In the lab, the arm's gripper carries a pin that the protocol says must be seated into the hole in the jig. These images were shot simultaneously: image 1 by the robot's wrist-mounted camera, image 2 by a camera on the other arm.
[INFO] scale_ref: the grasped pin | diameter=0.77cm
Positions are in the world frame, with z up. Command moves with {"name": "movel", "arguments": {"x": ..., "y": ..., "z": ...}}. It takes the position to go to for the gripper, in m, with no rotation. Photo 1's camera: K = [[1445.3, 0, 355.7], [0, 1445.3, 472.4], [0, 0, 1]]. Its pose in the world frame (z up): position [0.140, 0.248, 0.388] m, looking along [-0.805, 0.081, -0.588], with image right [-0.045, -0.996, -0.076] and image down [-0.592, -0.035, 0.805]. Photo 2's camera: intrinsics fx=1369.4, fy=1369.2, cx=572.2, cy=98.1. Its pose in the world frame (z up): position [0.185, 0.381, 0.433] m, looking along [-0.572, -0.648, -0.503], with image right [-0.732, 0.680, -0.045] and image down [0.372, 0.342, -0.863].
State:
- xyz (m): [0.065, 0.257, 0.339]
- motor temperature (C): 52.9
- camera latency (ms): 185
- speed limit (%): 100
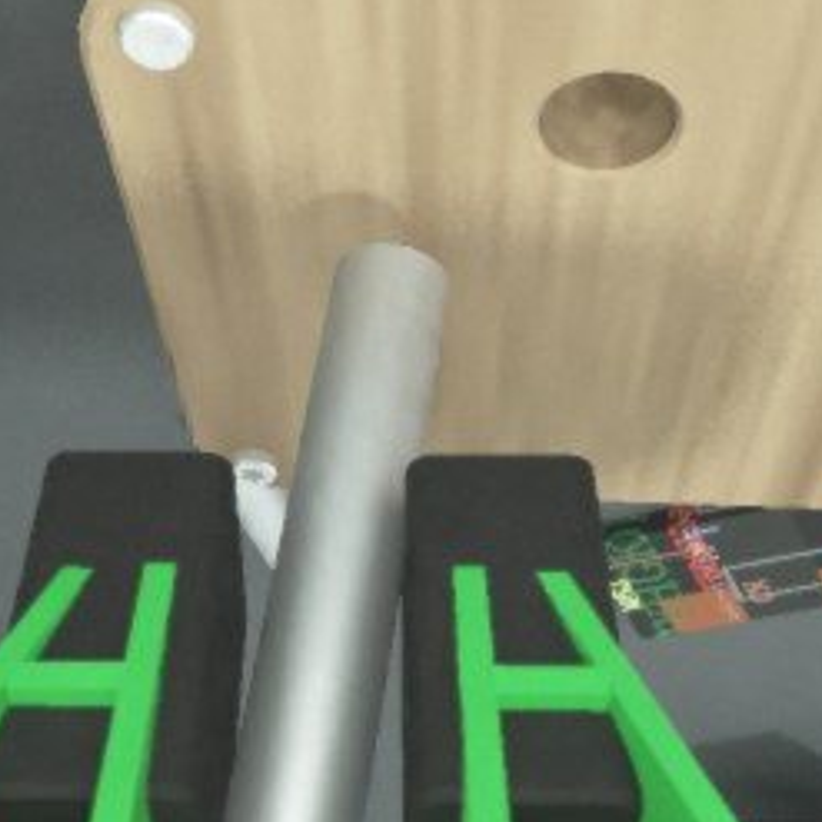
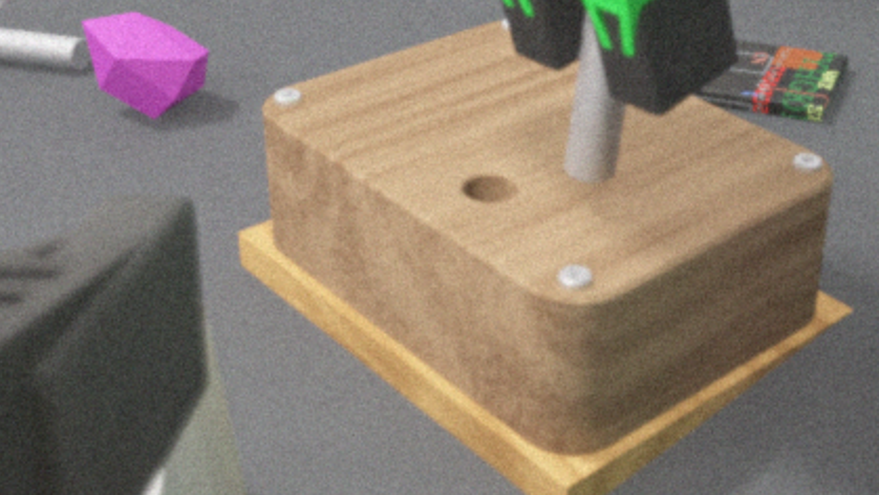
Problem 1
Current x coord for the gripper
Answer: 0.065
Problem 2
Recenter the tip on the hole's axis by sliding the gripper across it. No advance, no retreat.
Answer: {"name": "movel", "arguments": {"x": 0.073, "y": 0.244, "z": 0.340}}
